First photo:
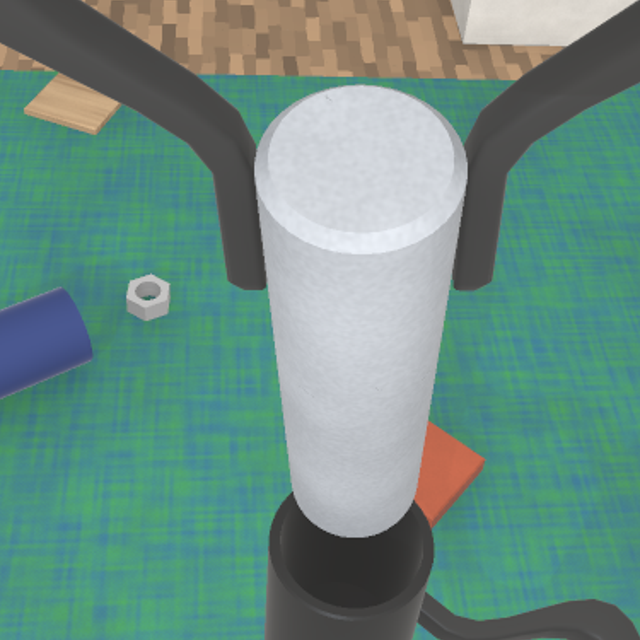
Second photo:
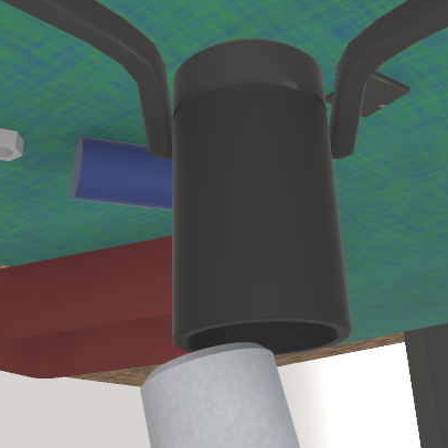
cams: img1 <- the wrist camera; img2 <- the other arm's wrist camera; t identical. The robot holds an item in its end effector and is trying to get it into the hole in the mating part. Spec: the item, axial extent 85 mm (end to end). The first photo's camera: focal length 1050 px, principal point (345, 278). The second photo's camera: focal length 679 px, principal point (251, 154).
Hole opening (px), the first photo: (352, 540)
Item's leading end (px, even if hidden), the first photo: (354, 479)
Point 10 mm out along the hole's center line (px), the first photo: (357, 507)
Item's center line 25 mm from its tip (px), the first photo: (355, 415)
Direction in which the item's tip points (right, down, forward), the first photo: [0.00, 0.53, 0.85]
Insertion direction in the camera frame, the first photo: [-0.08, 0.69, 0.72]
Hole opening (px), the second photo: (262, 340)
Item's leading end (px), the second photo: (205, 364)
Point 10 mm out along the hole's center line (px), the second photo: (266, 412)
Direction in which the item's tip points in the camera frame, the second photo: [-0.27, -0.83, 0.49]
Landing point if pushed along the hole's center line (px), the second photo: (205, 350)
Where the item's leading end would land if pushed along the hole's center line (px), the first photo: (353, 486)
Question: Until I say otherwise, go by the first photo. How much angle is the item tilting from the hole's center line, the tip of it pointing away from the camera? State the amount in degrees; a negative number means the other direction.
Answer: 12.7
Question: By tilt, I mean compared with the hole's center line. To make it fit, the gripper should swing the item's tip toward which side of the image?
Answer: Left
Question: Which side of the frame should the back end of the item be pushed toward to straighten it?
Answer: Right
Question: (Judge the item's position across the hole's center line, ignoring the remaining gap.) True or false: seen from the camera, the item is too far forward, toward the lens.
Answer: False
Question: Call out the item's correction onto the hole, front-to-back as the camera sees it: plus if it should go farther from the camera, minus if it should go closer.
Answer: -10.1 mm
